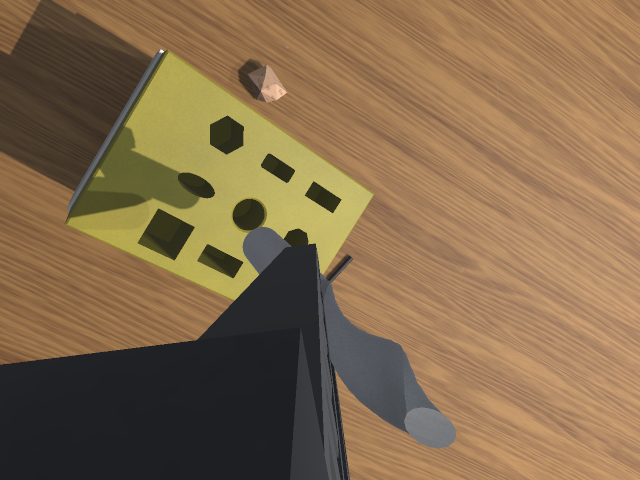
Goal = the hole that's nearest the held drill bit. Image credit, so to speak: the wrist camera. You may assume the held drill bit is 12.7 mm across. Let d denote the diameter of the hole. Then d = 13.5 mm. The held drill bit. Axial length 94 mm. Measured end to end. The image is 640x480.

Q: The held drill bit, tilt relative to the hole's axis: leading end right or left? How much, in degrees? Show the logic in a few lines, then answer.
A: Leading end at (260, 244)
50 mm back along its center line: (320, 308)
If it were straight, that would be at (317, 309)
The difference has a component of 3.0 px right
At about 4.02 px/mm, that's 3.0 / 4.02 = 0.7 mm
Its back end leans asin(0.7 / 50) = 1° that way, so its leading end points left
=> Left, 1 degree
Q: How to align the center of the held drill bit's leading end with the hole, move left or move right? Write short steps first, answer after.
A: Leading end at (260, 244), hole at (249, 215)
Gap along the axis ≈ 40.4 mm
Pushed straight in, it lands at (234, 213)
Its miss has a component of 15.0 px left
Scale that way ≈ 2.44 px/mm
Offset = 15.0 / 2.44 = 6.1 mm
=> Right
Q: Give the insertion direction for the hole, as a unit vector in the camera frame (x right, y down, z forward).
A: [-0.38, -0.30, 0.88]
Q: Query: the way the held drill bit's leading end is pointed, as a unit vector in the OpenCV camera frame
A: [-0.39, -0.29, 0.87]
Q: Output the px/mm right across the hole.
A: 2.4
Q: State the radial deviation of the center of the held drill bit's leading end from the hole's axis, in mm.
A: 6.3 mm
